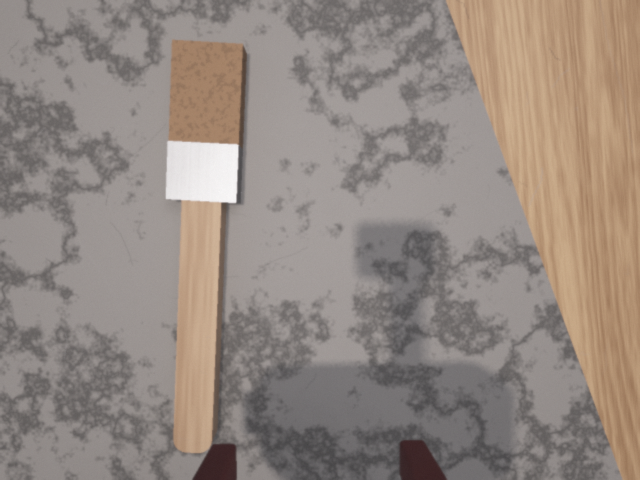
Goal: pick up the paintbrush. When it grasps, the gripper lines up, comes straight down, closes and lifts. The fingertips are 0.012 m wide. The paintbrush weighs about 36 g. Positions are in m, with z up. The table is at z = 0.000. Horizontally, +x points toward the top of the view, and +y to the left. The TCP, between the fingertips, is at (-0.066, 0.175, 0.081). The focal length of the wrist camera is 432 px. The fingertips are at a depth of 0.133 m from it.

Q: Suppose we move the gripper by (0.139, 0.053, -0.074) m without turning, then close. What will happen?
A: It's held firmly, and lifts cleanly.
